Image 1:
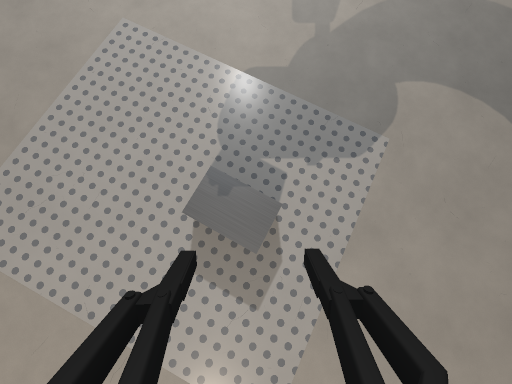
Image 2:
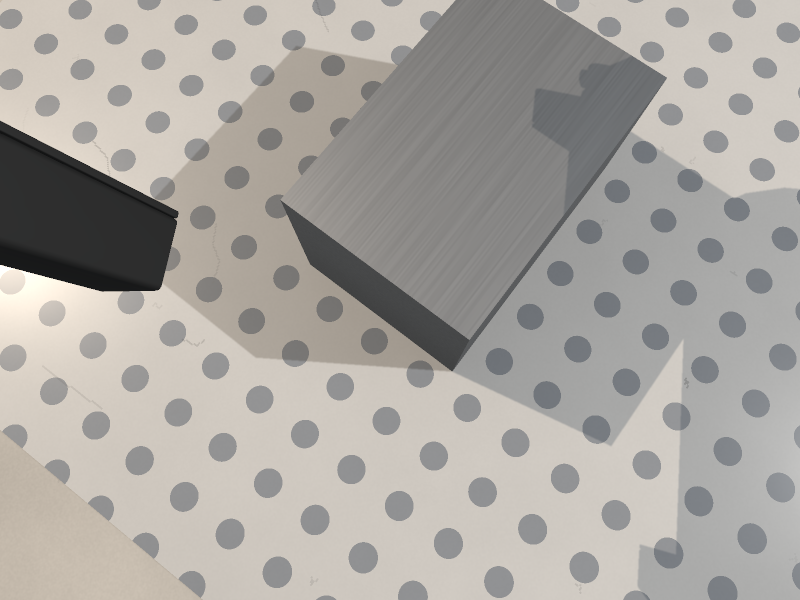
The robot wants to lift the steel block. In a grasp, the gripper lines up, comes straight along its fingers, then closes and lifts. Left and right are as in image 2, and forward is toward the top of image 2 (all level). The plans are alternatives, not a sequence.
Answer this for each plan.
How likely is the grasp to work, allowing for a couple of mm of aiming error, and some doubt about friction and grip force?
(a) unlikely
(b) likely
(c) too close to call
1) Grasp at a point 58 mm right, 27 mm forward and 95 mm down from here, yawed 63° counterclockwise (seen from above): c
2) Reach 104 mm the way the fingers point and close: a
